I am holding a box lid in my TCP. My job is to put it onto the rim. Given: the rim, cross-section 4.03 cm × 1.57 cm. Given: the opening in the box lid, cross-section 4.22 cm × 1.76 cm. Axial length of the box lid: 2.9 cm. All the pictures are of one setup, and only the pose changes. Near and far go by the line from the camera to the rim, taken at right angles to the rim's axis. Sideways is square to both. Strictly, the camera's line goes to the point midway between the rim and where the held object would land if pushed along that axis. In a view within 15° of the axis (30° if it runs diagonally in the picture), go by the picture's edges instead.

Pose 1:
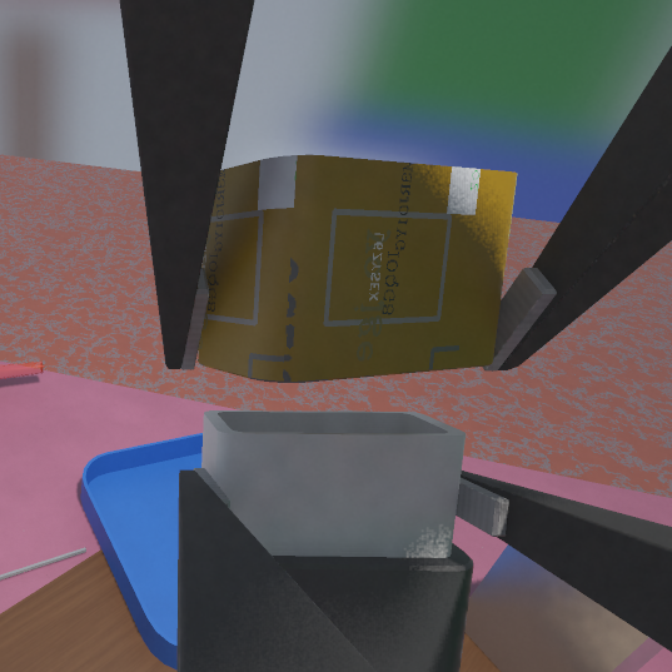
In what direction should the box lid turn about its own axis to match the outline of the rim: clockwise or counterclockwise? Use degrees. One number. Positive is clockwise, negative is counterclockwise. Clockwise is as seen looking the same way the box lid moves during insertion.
23

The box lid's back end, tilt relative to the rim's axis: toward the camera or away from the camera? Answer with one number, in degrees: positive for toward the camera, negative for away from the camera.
0

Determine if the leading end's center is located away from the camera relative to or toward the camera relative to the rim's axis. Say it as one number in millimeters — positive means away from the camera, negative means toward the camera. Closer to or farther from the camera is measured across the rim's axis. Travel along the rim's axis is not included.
-5

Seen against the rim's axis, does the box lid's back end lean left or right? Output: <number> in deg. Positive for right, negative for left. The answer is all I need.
0

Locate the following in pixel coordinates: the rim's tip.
(325, 421)

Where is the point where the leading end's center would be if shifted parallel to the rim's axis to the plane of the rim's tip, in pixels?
(338, 429)

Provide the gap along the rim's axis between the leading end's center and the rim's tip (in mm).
11

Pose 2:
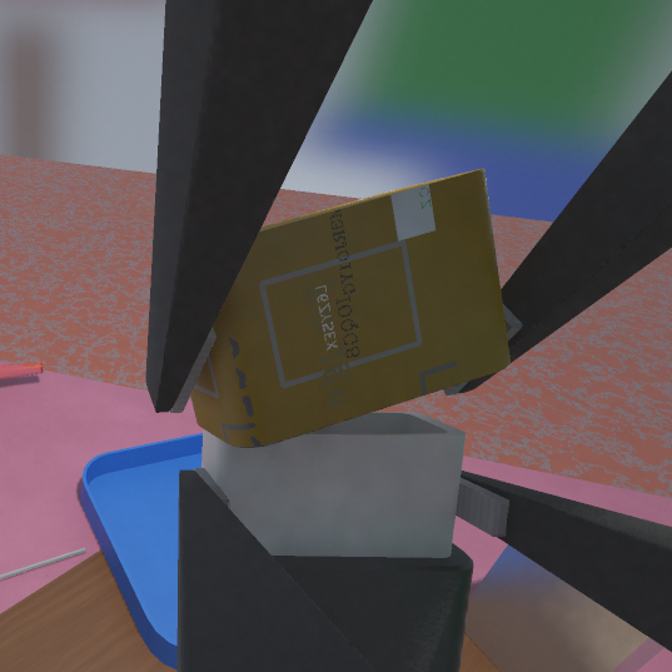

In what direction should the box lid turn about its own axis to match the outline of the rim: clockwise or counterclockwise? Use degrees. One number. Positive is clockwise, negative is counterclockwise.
11

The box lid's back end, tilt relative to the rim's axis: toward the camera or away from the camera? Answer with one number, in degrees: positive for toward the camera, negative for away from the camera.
7

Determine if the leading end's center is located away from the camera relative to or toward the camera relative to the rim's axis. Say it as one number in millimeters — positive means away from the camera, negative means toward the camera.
-5

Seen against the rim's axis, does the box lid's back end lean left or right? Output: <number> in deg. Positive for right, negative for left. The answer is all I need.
-14

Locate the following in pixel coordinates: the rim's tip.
(325, 421)

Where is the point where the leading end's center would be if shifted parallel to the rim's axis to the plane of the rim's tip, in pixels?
(341, 431)

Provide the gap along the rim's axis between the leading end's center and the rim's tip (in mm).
6

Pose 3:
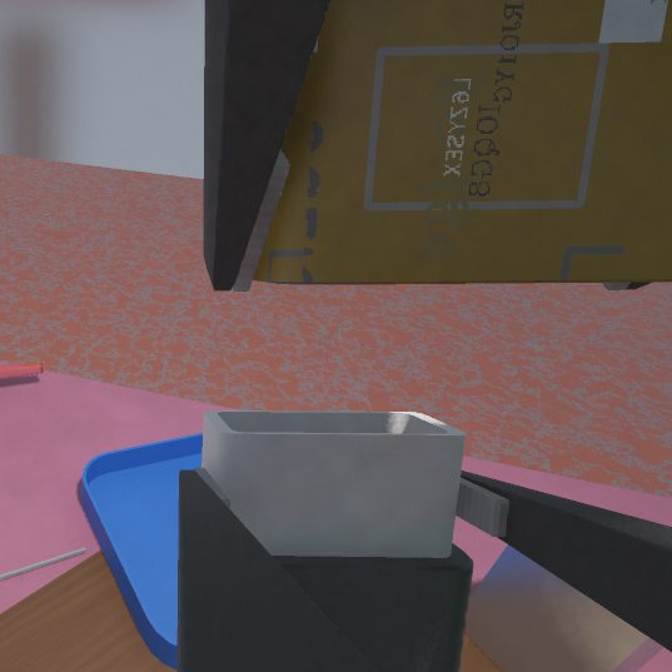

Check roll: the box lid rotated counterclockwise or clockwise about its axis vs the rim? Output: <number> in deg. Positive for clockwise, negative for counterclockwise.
0

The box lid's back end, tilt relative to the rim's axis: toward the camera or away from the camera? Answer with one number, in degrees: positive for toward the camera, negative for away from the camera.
1

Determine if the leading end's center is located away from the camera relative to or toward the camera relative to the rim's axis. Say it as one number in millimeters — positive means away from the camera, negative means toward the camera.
-23

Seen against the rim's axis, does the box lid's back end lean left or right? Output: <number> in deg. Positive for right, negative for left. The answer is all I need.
0

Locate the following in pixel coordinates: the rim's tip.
(325, 421)

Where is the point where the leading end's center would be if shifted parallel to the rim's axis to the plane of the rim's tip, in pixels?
(422, 474)

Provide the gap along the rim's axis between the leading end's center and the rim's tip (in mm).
25

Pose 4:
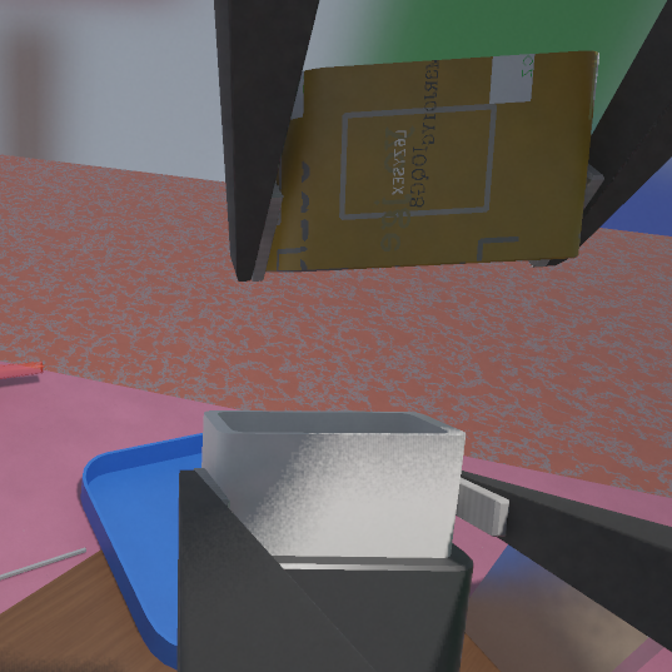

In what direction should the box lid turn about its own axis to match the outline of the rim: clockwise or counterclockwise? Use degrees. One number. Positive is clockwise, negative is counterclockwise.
0

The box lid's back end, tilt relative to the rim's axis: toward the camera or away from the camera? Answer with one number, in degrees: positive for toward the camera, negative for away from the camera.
1

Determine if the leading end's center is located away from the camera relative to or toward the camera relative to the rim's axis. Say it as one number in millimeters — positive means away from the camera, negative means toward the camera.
8

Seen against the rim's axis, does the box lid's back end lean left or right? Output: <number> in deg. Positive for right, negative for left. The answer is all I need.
-2

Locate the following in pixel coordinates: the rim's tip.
(325, 421)

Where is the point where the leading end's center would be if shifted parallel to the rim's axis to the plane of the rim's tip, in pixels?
(388, 417)

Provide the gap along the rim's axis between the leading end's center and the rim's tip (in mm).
27

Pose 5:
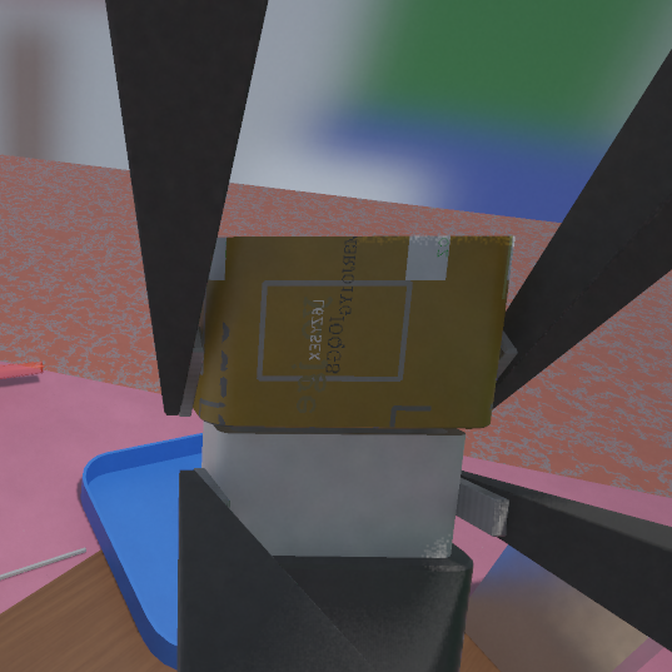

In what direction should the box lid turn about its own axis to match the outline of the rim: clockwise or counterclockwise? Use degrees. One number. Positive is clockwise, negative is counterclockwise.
0

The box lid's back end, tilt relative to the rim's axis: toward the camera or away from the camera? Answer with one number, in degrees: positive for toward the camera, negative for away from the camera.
0

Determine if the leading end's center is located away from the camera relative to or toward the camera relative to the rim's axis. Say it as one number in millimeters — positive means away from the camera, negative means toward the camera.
0

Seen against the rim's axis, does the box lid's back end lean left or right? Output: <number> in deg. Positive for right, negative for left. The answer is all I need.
0

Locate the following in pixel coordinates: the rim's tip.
(325, 421)

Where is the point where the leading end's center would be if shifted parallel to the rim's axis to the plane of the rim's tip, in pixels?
(325, 421)

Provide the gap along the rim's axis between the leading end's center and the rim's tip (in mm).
2

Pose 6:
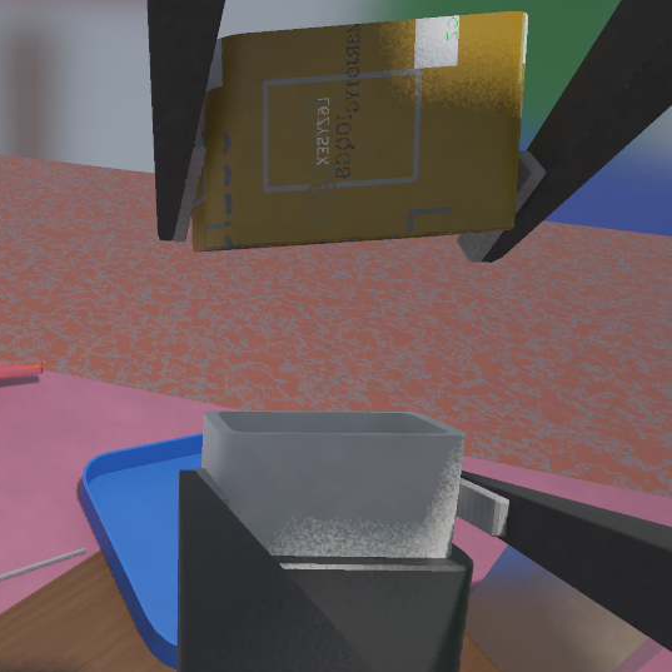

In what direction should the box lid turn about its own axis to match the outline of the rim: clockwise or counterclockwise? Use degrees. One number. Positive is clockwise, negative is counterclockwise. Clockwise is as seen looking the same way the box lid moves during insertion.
0

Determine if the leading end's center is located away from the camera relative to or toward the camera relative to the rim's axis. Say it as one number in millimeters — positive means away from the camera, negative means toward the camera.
0

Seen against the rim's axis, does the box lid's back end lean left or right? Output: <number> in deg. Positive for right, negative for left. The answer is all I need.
-3

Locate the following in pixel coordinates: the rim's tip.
(325, 421)

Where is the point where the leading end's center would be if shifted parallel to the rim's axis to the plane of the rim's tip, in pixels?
(324, 421)

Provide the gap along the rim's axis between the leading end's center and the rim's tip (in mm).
31
